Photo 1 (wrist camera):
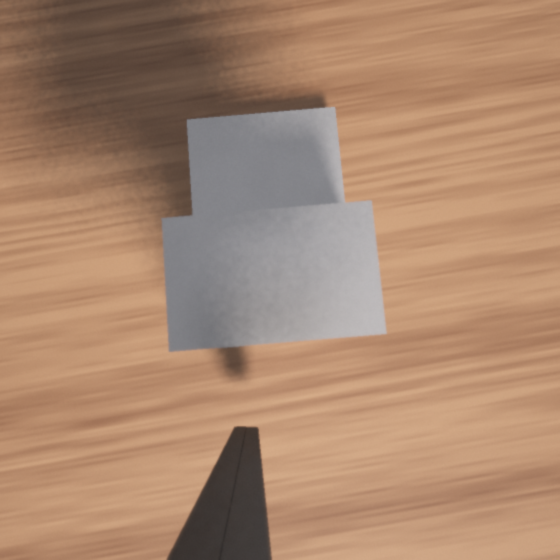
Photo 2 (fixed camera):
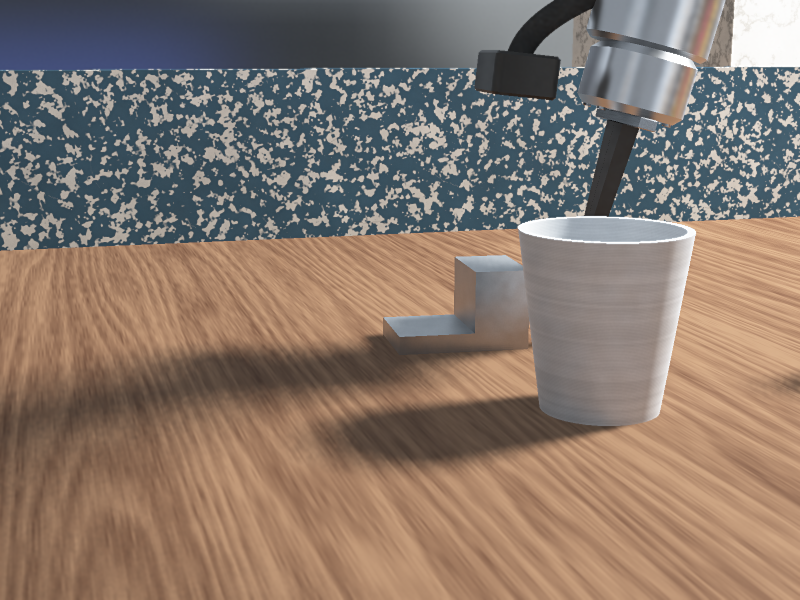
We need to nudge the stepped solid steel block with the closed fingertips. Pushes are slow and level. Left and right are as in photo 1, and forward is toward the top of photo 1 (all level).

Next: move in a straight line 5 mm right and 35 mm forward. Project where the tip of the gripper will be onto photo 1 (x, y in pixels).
(264, 312)

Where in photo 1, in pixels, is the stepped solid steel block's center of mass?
(272, 256)

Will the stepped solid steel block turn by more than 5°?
No

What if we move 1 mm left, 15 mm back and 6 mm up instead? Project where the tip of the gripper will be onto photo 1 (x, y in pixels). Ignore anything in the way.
(241, 497)
